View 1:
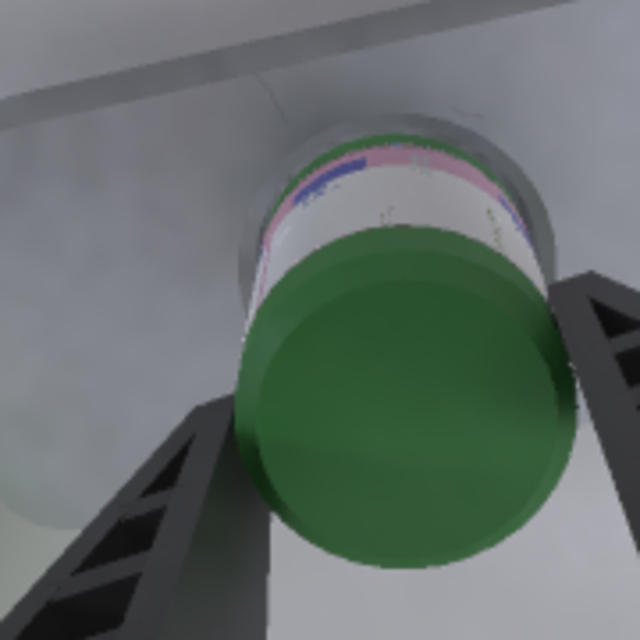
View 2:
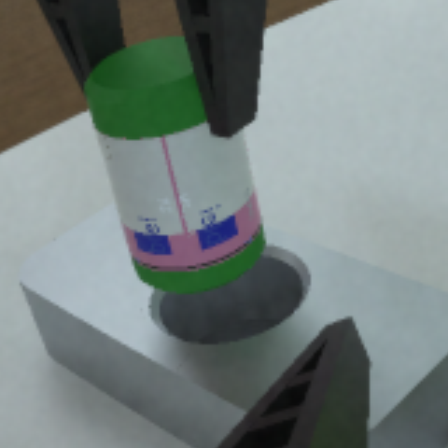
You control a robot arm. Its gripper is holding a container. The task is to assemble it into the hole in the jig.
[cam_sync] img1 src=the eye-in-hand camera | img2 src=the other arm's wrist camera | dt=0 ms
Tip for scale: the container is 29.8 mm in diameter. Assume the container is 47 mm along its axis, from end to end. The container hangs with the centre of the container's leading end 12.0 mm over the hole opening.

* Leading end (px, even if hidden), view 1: [394, 259]
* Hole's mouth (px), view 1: [397, 270]
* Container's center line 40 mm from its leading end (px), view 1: [404, 391]
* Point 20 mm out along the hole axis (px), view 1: [402, 325]
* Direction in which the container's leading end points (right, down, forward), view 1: [-0.01, -0.31, 0.95]
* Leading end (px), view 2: [201, 258]
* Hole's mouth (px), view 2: [229, 290]
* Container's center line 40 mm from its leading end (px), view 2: [162, 94]
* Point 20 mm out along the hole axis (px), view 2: [211, 217]
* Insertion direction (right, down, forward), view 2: [0.07, 0.82, 0.57]
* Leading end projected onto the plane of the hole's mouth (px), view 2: [212, 301]
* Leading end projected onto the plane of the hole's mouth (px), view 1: [392, 229]
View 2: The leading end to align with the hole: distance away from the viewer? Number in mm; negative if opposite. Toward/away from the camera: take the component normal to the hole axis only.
3
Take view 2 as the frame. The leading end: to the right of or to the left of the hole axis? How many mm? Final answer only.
Left, 4 mm
